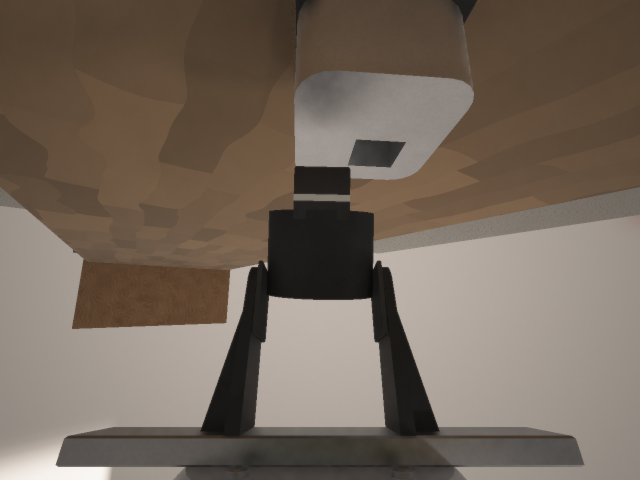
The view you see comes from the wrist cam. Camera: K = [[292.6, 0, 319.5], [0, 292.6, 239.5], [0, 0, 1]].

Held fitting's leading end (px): (322, 173)
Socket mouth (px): (374, 154)
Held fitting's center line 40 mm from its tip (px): (319, 292)
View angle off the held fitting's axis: 76°
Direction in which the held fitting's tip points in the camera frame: [0.02, -1.00, 0.03]
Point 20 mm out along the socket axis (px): (376, 200)
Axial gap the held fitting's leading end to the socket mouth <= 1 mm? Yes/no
No
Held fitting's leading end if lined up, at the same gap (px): (376, 192)
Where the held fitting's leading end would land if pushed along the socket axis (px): (322, 130)
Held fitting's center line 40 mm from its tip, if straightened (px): (321, 293)
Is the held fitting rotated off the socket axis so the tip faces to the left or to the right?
Right
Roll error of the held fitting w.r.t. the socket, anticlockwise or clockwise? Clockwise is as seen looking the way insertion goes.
Anticlockwise
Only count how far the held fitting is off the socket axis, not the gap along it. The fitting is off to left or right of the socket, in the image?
Left
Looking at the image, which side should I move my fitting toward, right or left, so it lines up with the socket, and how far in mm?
Right, 19 mm
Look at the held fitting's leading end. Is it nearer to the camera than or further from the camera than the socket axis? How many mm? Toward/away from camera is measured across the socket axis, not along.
Nearer, 17 mm
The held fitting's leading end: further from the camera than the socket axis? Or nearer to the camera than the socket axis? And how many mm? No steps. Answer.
Nearer, 17 mm
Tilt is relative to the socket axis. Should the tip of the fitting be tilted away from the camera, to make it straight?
Yes
